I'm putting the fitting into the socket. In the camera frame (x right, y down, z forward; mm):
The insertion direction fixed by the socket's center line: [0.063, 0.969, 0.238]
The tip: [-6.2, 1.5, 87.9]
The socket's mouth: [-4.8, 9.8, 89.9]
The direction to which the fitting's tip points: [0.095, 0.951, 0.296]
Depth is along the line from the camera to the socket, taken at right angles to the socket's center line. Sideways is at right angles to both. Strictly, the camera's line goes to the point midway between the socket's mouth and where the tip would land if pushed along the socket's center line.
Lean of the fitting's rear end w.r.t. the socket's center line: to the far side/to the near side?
Near side
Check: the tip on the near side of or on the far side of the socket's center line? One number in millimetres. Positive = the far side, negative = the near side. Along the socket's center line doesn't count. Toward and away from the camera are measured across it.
+0.1
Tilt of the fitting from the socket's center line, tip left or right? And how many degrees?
2.1° right
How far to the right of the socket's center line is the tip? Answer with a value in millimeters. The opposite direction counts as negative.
-0.8
